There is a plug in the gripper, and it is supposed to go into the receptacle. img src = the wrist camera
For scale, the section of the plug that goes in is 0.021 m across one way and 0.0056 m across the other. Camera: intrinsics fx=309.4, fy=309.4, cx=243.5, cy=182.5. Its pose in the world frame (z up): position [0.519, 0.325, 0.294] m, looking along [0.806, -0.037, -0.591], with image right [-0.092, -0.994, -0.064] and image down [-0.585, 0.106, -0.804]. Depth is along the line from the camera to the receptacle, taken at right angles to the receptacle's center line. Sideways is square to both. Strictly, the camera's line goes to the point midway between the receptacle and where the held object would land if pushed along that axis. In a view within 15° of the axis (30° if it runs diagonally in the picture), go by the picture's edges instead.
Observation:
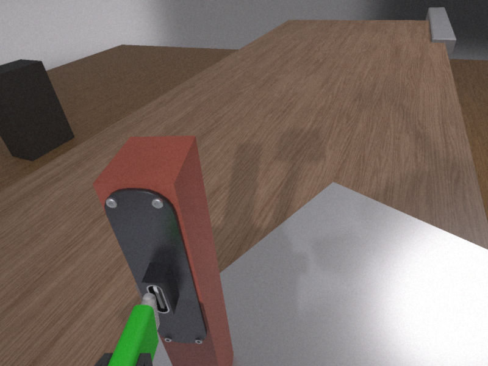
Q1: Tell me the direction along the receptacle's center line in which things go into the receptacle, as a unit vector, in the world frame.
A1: [0.98, -0.18, 0.00]
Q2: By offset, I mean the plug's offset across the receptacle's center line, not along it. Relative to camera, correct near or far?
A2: Near
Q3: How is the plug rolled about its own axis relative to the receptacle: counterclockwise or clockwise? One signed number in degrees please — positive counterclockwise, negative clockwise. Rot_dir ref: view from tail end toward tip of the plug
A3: -3
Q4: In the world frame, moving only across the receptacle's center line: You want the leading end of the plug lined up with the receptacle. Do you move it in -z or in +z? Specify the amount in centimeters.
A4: +z, 0.3 cm
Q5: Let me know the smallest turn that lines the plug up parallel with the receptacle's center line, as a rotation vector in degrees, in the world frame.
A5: [-2, -12, -5]
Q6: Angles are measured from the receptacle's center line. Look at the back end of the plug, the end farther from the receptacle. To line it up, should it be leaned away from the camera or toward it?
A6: Away
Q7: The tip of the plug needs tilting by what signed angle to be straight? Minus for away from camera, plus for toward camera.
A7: +13°
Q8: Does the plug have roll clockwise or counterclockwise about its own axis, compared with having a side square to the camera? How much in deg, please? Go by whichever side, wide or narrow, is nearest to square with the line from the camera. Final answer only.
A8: counterclockwise, 21°
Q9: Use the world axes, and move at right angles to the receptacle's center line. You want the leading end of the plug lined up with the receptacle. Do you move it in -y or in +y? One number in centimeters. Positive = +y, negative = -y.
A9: -0.3
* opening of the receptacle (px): (158, 299)
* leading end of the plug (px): (151, 310)
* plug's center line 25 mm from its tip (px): (133, 360)
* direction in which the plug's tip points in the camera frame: [0.01, -0.41, 0.91]
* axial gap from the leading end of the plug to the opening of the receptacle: 0.4 cm
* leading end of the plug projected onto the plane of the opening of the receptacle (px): (154, 302)
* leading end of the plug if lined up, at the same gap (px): (155, 307)
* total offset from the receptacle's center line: 0.4 cm
